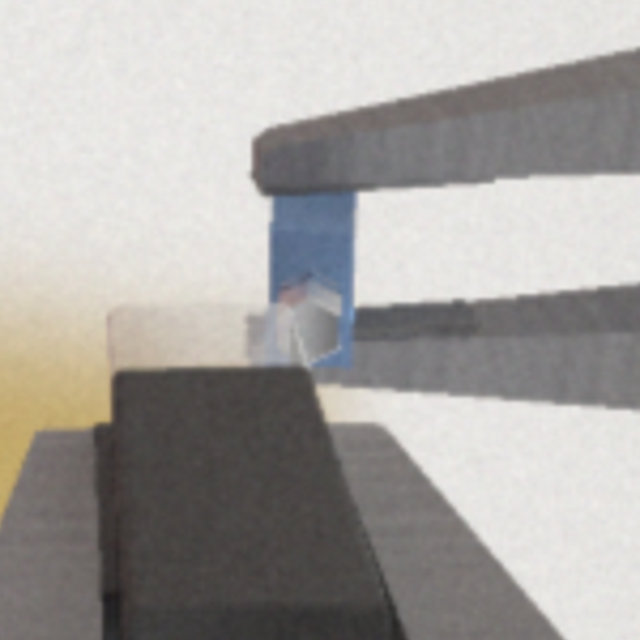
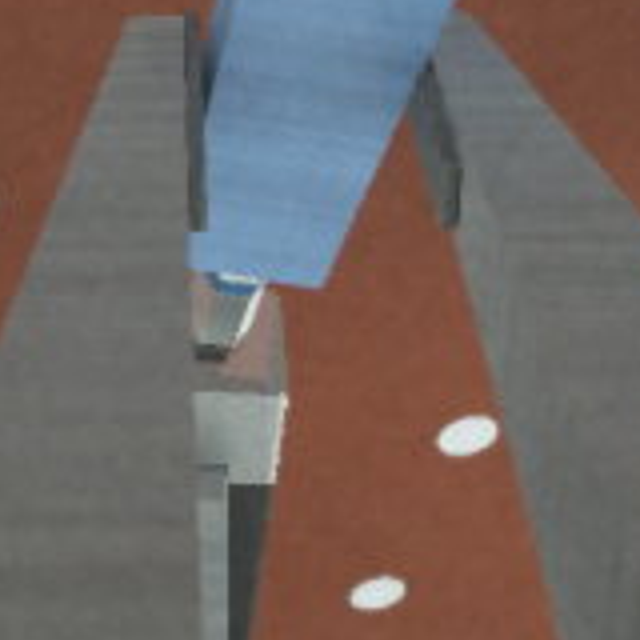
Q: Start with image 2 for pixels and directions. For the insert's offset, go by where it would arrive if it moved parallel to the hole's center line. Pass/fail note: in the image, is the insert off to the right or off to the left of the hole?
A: Off to the right

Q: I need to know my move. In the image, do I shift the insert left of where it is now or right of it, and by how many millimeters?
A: Left of it, 0.9 mm

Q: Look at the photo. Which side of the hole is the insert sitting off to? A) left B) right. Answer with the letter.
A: B

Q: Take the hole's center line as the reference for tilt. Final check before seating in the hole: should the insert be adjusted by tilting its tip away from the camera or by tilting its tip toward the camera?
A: It should be adjusted by tilting its tip 8° toward the camera.

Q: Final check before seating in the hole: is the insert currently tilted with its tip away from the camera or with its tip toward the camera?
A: It is tilted with its tip 8° away from the camera.

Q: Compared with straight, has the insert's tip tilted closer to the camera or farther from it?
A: Farther from the camera.

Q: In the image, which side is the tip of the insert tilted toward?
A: Left

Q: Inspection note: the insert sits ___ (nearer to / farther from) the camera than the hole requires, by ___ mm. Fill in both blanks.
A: Nearer to, 10.4 mm
